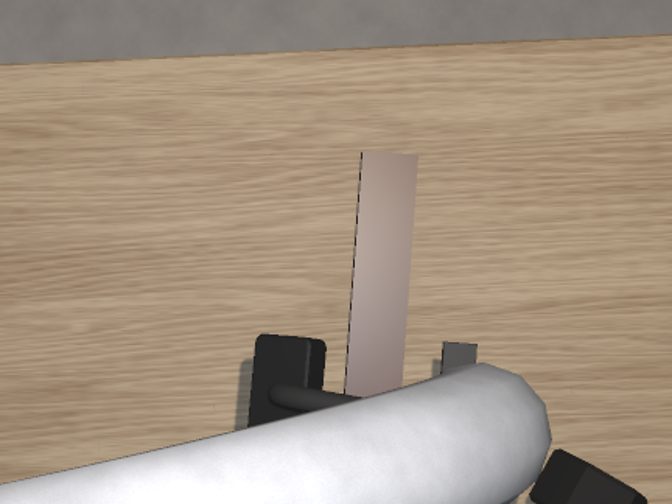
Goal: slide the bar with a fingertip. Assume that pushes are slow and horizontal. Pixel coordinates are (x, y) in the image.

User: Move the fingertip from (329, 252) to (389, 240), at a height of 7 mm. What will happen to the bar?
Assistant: It slides, and turns clockwise by about 15° (seen from above).

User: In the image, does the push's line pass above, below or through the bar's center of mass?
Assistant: Above it

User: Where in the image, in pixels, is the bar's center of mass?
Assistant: (379, 290)

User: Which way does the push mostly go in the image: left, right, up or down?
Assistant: right
